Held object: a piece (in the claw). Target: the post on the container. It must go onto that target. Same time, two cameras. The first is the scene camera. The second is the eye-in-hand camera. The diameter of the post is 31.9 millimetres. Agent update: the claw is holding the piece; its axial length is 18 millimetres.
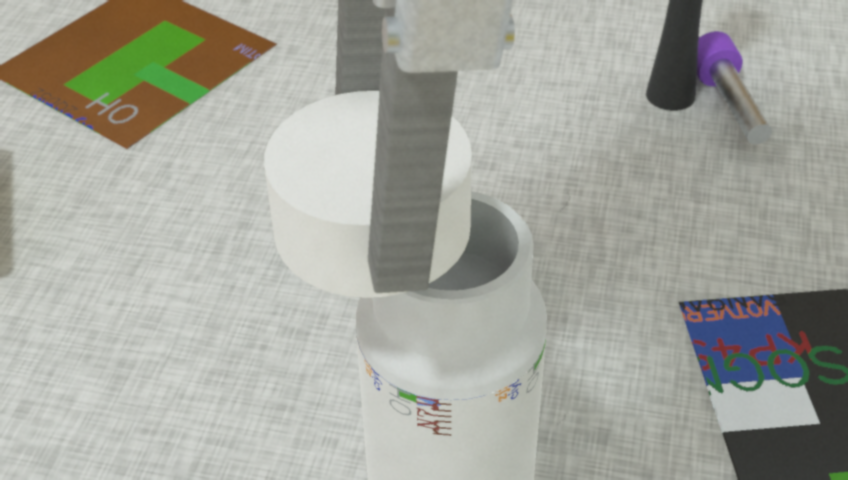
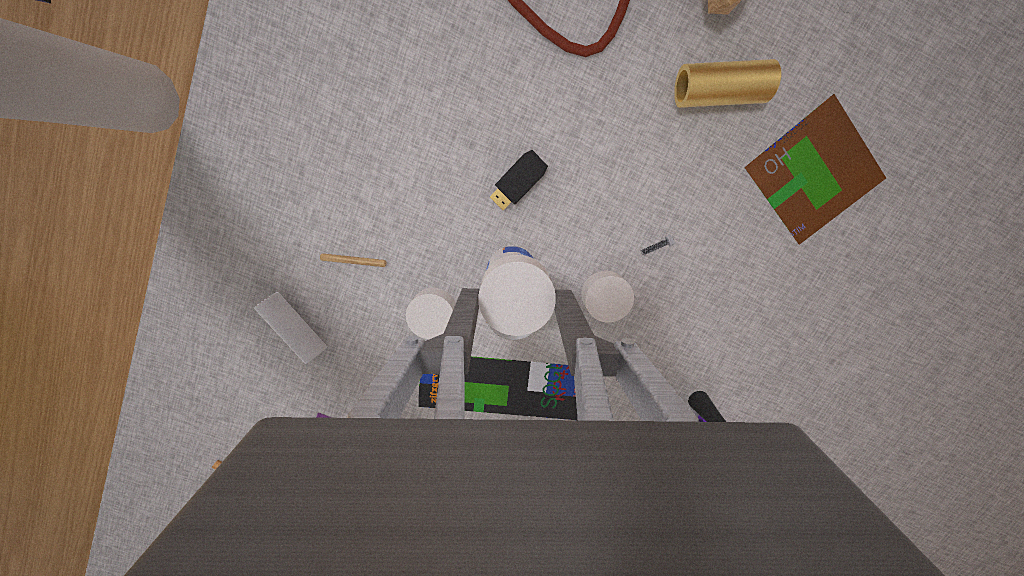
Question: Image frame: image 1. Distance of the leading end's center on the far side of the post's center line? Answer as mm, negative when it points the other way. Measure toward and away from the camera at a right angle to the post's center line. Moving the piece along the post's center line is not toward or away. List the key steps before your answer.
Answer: Image 1: leading end at (372, 227), post at (451, 241)
Image 2: leading end at (516, 289), post at (513, 313)
Let g be the gap along the axis, d the offset away from image 1's camera, and s the offset to the right in image 1
s ≈ -15.0 mm
In image 1 it looks 2.7 mm out along the axis: 0.72 g + 0.7 d + 0.03 s = 2.7
In image 2 it looks 1.9 mm across the axis (right is positive): 0.98 d - 0.21 s = 1.9
Solving: g = 5.6 mm, d = -1.3 mm
Final answer: -1.3

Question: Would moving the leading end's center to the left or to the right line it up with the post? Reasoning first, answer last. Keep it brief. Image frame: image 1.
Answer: Leading end at (372, 227), post at (451, 241)
Gap along the axis ≈ 5.6 mm
Pushed straight on, it lands at (373, 248)
Its miss has a component of 77.7 px to the left
Scale that way ≈ 5.17 px/mm
Offset = 77.7 / 5.17 = 15.0 mm
Final answer: right
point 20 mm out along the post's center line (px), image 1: (451, 162)
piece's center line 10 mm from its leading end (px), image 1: (370, 187)
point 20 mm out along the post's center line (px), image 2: (514, 326)
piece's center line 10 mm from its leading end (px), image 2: (516, 294)
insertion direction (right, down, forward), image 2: [-0.01, -0.27, 0.96]
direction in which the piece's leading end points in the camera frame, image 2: [-0.01, -0.27, 0.96]
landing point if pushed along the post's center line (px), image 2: (516, 286)
